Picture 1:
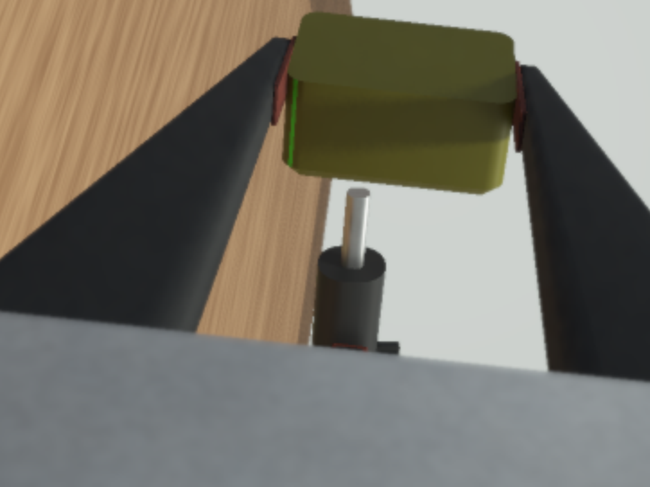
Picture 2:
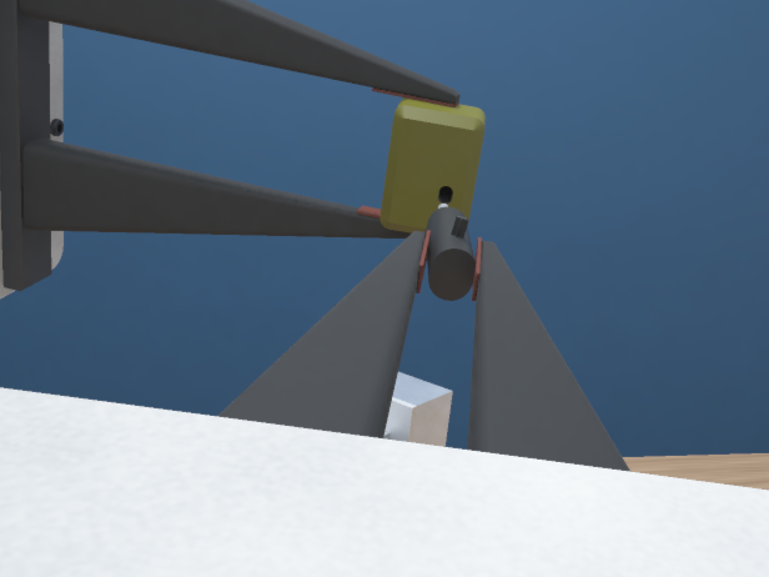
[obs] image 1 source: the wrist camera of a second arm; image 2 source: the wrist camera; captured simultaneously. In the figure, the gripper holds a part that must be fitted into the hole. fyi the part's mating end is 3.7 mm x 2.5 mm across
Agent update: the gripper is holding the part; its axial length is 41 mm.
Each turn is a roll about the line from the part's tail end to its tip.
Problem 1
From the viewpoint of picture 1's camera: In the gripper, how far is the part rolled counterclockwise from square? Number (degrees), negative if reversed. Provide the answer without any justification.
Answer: 9
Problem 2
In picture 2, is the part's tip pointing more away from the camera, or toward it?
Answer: Away
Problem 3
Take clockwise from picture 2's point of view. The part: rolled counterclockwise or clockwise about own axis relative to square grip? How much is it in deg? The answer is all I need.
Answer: Clockwise, 9 degrees
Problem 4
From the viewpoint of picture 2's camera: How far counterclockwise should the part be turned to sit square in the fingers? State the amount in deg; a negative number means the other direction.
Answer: 9
